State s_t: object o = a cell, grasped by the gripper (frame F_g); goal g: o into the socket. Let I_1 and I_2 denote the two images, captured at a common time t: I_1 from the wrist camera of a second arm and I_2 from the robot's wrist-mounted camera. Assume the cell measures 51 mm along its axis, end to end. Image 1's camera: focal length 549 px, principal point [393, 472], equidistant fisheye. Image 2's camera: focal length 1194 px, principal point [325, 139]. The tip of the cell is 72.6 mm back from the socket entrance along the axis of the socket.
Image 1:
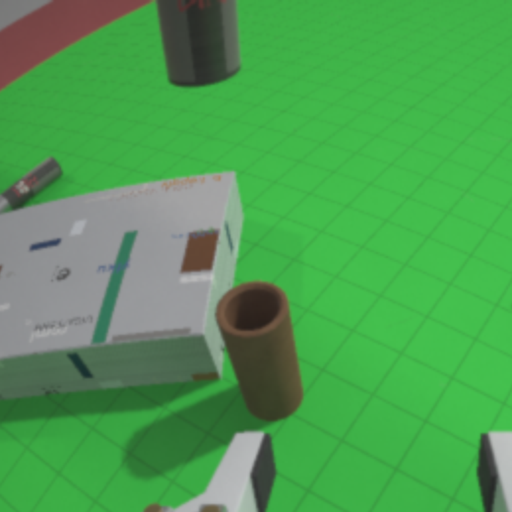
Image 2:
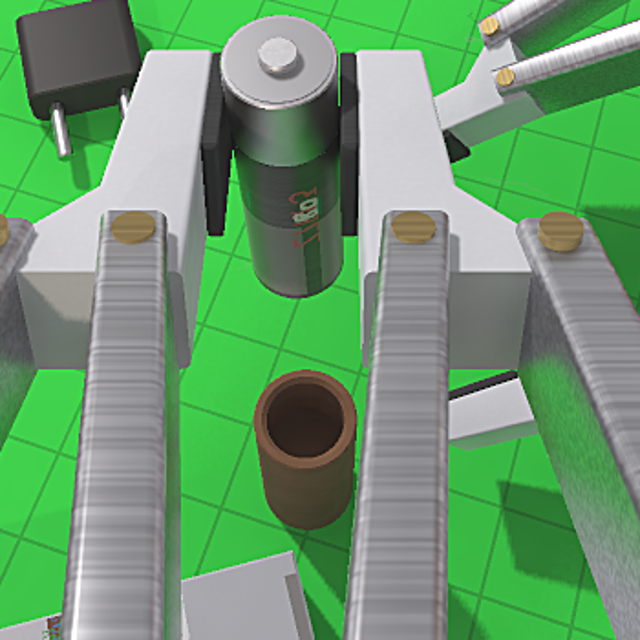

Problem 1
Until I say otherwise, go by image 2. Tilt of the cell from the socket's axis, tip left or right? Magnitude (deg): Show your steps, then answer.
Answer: Tip at [298, 258]
50 mm back along its center line: [278, 58]
If it were straight, that would be at [289, 71]
The difference has a component of 10.4 px left
At about 8.37 px/mm, that's 10.4 / 8.37 = 1.2 mm
Its tail end leans asin(1.2 / 50) = 1° that way, so its tip points right
=> 1° right

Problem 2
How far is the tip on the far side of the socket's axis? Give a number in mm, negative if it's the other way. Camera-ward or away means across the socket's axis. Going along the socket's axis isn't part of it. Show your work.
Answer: Image 2: tip at [298, 258], socket at [305, 418]
Image 1: tip at [204, 73], socket at [251, 307]
Let g be the gap along the axis, d the offset away from image 2's camera, and s the offset to the right in image 2
s ≈ 0.0 mm
In image 2 it looks 24.1 mm out along the axis: 0.32 g + 0.95 d = 24.1
In image 1 it looks 48.6 mm out along the axis: 0.67 g - 0.33 d - 0.66 s = 48.6
Solving: g = 72.9 mm, d = 0.8 mm
=> +0.8

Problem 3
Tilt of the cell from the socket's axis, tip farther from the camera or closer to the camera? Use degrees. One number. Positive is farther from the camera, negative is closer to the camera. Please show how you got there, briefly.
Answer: Tip at [298, 258]
50 mm back along its center line: [278, 58]
If it were straight, that would be at [289, 71]
The difference has a component of 13.7 px farther from the camera
At about 6.82 px/mm, that's 13.7 / 6.82 = 2.0 mm
Its tail end leans asin(2.0 / 50) = 2° that way, so its tip points closer to the camera
=> -2

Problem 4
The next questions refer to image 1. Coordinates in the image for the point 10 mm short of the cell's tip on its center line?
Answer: [199, 28]

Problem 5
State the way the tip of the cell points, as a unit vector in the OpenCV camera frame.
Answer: [-0.09, 0.42, 0.90]

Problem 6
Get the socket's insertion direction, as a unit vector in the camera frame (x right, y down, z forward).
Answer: [-0.05, 0.40, 0.92]

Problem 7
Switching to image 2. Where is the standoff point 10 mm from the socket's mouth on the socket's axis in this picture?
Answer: [304, 401]

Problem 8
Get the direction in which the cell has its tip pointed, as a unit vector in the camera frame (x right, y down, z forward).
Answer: [0.03, 0.56, 0.83]

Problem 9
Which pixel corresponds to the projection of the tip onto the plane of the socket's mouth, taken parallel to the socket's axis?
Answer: [305, 414]

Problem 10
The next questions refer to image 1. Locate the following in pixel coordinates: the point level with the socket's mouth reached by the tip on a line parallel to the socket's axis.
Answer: [254, 307]
